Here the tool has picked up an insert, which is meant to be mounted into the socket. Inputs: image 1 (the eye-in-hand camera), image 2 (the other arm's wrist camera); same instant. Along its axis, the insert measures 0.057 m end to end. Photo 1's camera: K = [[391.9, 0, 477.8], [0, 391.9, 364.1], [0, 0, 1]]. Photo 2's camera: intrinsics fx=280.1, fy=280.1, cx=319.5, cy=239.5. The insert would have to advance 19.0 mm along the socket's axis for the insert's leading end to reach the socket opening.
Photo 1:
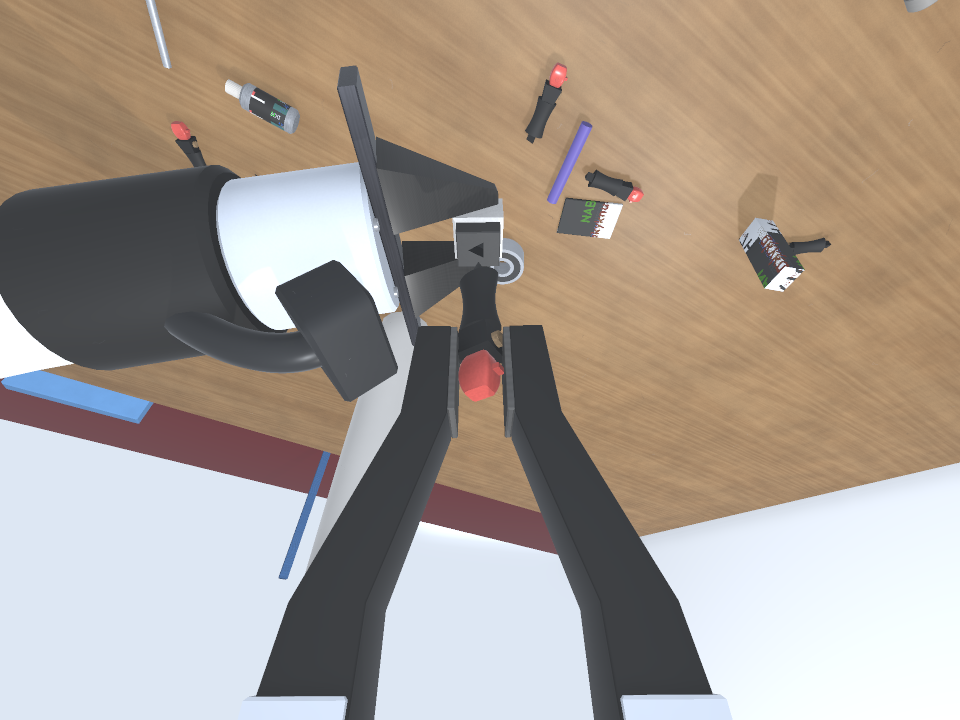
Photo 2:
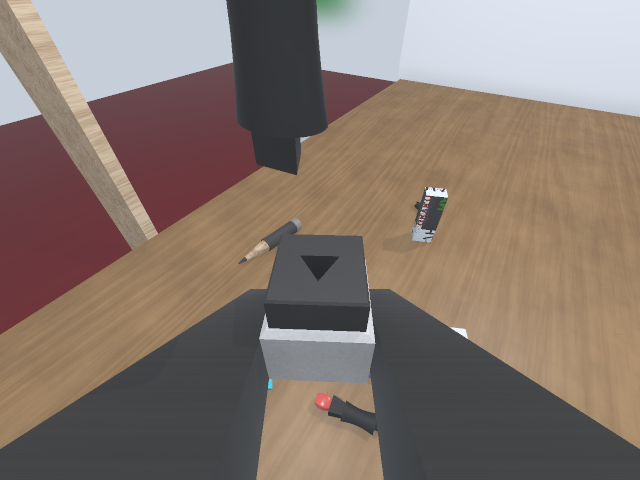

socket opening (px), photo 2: (319, 263)
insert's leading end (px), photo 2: (285, 164)
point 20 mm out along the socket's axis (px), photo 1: (478, 281)
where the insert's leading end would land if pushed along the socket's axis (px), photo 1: (478, 240)
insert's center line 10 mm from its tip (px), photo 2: (277, 85)
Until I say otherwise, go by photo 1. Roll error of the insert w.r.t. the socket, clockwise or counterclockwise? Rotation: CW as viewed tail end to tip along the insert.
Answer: counterclockwise
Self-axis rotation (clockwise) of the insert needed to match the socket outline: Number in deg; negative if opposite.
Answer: 32
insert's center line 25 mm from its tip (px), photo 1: (479, 316)
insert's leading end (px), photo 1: (478, 270)
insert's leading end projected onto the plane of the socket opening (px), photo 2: (293, 262)
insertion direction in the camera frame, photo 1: [0.00, -0.78, 0.62]
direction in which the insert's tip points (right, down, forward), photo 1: [0.00, -0.78, 0.62]
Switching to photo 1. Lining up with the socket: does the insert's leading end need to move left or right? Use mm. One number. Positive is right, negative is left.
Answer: -0.1
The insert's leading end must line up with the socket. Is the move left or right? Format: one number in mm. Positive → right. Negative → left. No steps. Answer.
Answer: -0.1
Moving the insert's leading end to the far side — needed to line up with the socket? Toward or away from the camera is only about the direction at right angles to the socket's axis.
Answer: yes
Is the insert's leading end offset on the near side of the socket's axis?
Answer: yes
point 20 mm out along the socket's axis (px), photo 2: (317, 158)
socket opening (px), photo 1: (478, 250)
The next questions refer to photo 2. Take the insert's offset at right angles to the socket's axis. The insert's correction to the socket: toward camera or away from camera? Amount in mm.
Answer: Toward camera, 0.7 mm.
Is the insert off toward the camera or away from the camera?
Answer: away from the camera
